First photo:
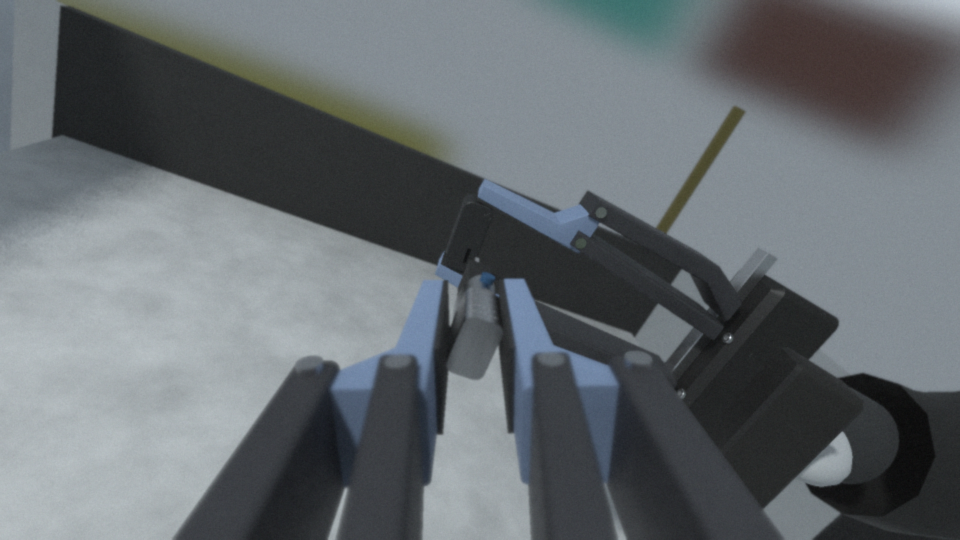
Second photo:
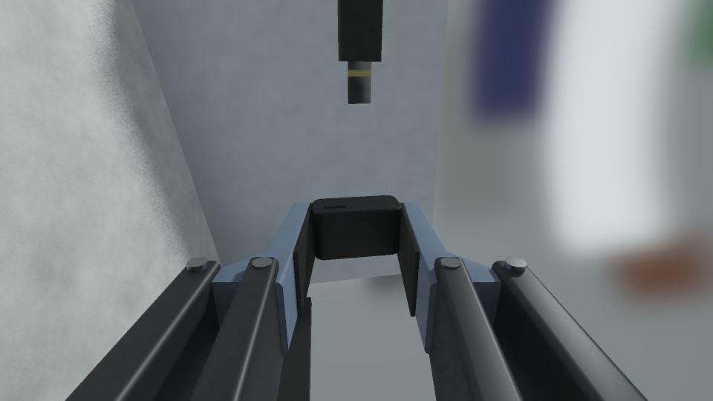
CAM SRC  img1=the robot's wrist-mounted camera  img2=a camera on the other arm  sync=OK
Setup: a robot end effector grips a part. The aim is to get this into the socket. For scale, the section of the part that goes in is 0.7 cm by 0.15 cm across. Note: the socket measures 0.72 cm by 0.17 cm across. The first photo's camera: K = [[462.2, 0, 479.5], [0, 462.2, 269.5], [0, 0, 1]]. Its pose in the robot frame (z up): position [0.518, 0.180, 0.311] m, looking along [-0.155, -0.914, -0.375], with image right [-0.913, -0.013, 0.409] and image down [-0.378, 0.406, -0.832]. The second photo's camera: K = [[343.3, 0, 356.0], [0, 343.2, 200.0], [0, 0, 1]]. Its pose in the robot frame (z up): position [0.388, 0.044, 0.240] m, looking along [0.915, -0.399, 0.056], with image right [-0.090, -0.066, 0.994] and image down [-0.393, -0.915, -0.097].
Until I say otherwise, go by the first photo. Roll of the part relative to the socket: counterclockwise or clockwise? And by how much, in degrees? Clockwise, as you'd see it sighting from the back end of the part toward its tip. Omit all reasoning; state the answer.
1.4° clockwise

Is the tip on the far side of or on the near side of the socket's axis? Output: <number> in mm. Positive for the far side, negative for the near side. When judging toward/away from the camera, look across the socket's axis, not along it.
-8

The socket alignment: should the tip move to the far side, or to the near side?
Far side

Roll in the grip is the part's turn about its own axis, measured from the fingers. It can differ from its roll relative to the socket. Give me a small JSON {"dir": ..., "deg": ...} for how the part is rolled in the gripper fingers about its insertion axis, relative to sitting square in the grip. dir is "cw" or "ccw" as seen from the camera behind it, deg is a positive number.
{"dir": "cw", "deg": 22.1}
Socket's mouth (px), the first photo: x=466, y=256
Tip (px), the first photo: x=473, y=266
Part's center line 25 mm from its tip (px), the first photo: x=473, y=293
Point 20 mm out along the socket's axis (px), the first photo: x=466, y=272
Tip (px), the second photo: x=358, y=103
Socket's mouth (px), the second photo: x=334, y=207
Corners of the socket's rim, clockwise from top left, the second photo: x=323, y=206, x=344, y=205, x=345, y=207, x=324, y=208
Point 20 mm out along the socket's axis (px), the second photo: x=333, y=149
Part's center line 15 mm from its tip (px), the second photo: x=359, y=49
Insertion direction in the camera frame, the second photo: [-0.01, 0.92, 0.39]
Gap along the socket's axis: 34 mm
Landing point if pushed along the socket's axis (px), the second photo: x=358, y=205
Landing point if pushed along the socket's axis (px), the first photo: x=473, y=239

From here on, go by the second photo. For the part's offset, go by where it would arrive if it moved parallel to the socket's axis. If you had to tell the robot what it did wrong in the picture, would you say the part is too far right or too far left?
I'd say it's too far right.

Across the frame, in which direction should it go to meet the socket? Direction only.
left
